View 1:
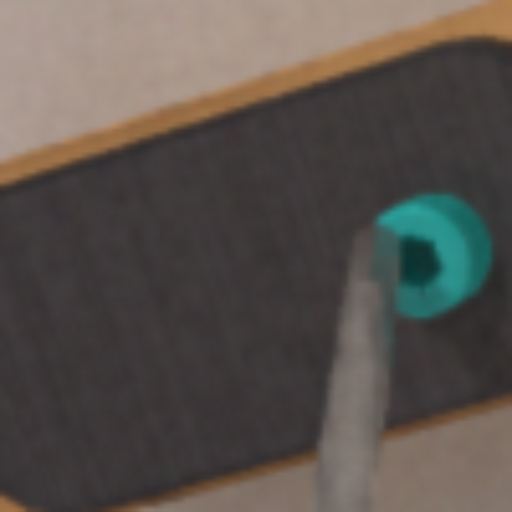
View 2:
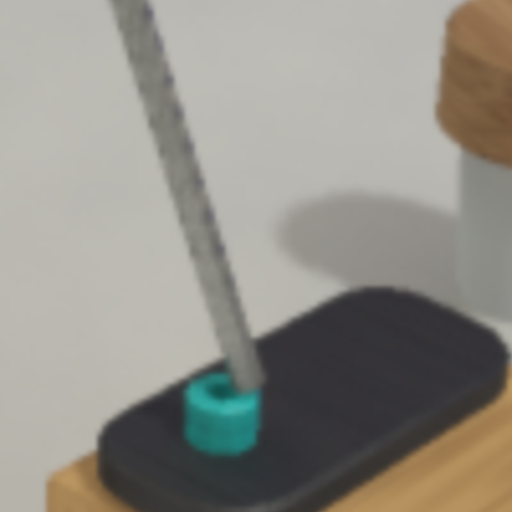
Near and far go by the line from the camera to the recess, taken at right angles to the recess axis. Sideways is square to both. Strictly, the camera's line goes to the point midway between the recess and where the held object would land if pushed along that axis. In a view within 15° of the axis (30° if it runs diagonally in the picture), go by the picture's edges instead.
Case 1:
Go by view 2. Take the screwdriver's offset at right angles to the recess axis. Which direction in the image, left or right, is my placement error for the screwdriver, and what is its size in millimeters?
Right, 2 mm

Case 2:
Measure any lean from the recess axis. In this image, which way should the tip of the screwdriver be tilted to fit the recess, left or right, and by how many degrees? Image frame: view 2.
Left, 18.3 degrees

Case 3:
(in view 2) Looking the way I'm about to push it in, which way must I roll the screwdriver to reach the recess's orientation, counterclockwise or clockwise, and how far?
Counterclockwise, 21.3°.

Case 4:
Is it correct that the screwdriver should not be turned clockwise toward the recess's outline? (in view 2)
Yes
